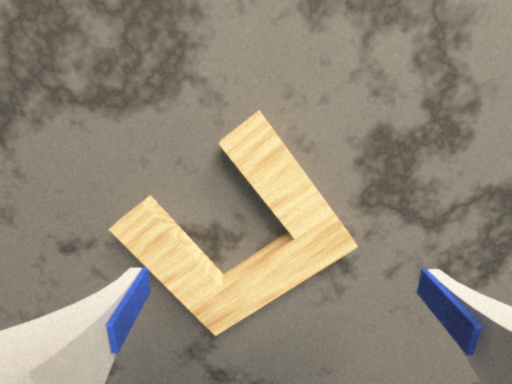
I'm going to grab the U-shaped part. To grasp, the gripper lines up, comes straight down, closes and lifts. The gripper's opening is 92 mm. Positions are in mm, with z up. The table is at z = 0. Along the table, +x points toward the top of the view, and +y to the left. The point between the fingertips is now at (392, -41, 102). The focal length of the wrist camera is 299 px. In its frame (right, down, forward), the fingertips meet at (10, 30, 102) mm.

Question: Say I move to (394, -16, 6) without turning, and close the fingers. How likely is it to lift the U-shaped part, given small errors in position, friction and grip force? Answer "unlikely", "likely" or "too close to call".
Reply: unlikely

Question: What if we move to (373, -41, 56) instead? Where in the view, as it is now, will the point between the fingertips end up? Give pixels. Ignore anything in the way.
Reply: (275, 257)

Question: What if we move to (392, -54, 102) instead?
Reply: (322, 279)

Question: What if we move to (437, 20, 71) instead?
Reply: (124, 136)

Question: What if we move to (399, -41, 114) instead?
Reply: (288, 282)

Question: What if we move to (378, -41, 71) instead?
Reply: (277, 265)
